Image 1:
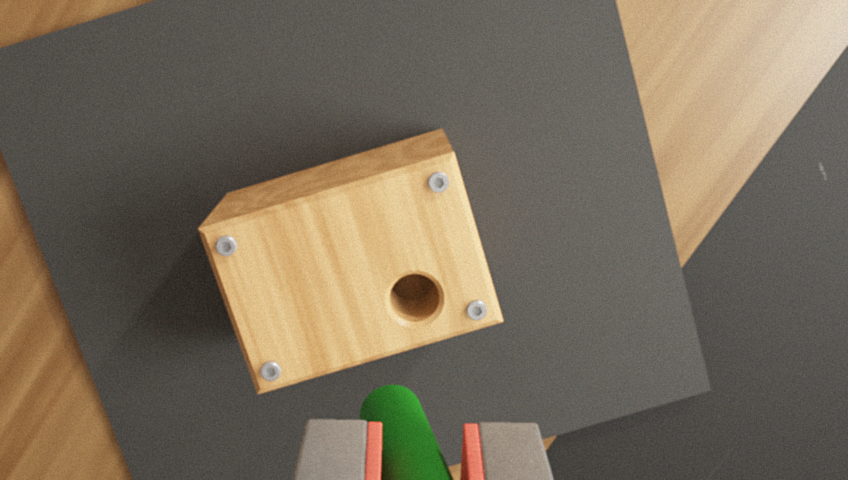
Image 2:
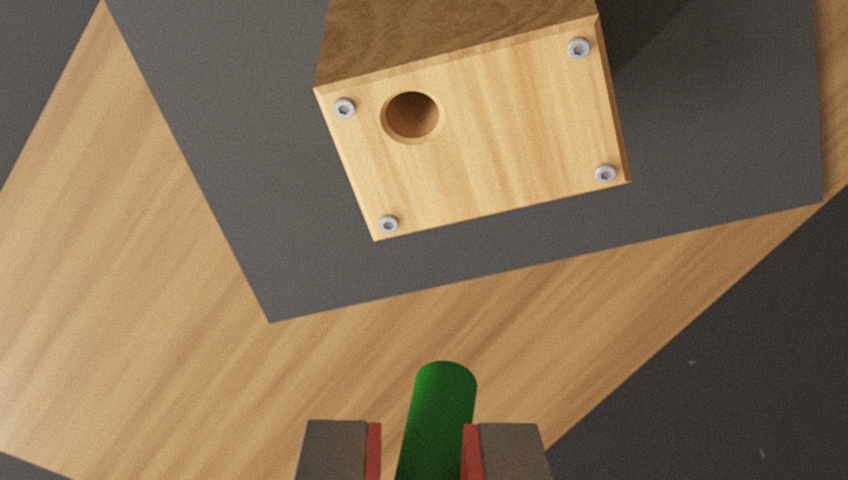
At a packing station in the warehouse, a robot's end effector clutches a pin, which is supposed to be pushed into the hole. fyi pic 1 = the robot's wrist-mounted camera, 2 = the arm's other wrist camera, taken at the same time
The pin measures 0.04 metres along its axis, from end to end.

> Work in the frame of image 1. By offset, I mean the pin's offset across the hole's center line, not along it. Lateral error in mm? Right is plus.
-6.4 mm
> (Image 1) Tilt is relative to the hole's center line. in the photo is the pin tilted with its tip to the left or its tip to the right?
left
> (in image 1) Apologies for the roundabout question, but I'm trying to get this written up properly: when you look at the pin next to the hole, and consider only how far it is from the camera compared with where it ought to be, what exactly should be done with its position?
Move it farther from the camera
